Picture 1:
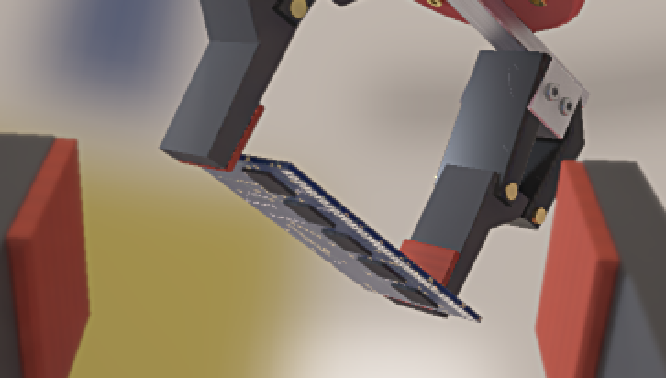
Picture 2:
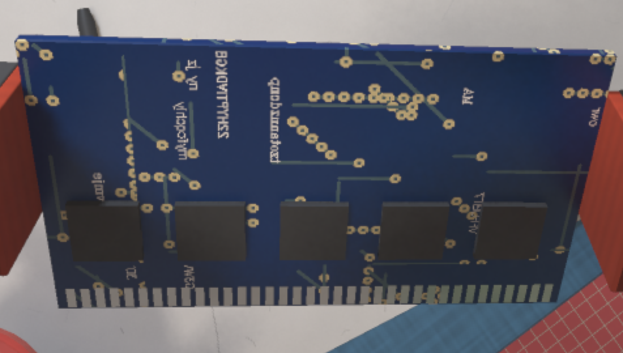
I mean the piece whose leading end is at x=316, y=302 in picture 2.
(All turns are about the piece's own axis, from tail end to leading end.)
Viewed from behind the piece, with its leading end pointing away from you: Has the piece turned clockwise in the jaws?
no

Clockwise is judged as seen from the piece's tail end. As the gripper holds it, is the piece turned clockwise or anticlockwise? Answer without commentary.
anticlockwise
